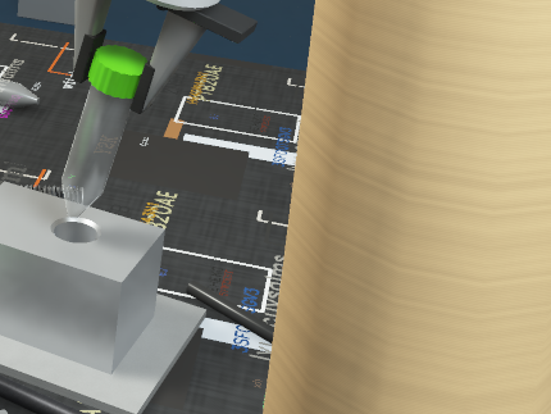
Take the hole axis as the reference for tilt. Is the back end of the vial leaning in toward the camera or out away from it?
toward

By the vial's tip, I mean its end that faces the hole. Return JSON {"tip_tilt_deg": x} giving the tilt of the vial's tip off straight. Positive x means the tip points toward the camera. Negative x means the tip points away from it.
{"tip_tilt_deg": -6}

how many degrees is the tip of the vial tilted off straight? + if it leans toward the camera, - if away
-6°

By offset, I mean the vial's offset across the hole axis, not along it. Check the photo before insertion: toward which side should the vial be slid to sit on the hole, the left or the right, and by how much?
The right, 2 mm

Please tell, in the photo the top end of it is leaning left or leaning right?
right

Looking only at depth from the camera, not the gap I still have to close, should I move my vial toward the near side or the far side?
Toward the far side.

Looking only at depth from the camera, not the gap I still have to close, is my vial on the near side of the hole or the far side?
It's on the near side.

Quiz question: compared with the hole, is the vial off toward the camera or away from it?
Toward it
